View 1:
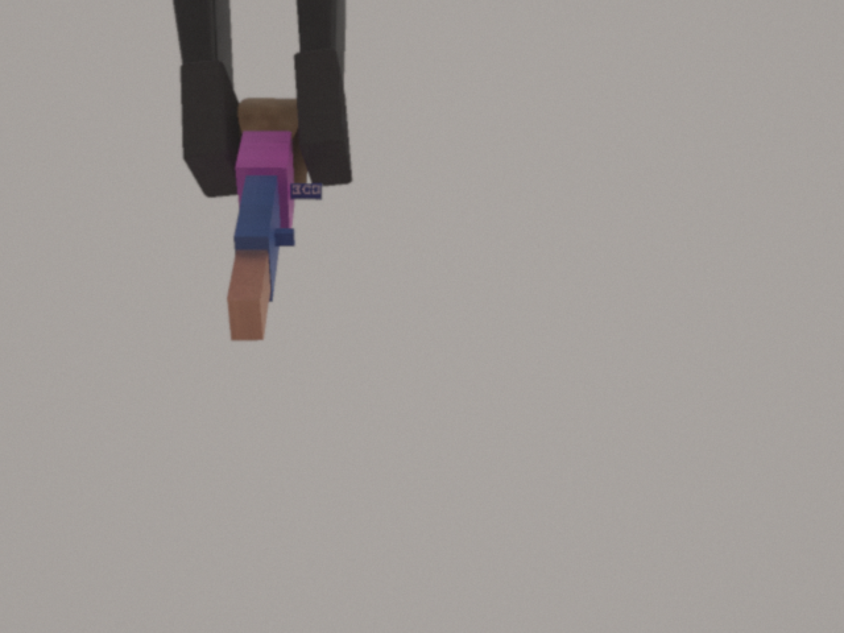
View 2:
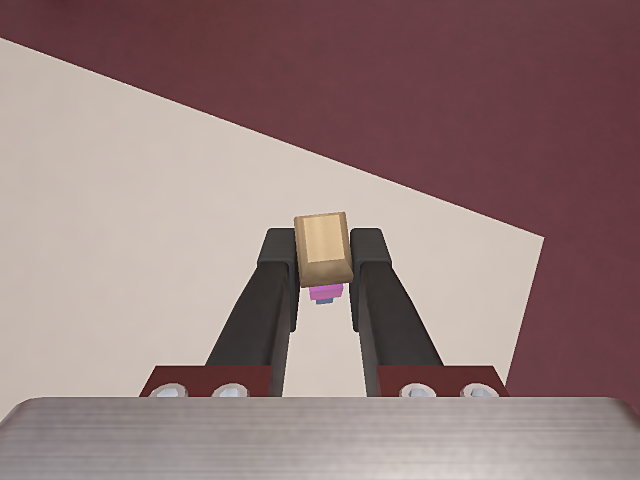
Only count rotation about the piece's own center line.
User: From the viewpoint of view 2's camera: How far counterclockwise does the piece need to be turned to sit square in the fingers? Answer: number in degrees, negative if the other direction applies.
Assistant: -6
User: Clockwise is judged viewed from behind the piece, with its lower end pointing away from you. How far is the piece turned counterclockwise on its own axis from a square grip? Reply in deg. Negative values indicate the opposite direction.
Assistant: 6
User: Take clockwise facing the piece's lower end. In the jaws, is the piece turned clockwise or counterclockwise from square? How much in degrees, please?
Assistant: Clockwise, 6°
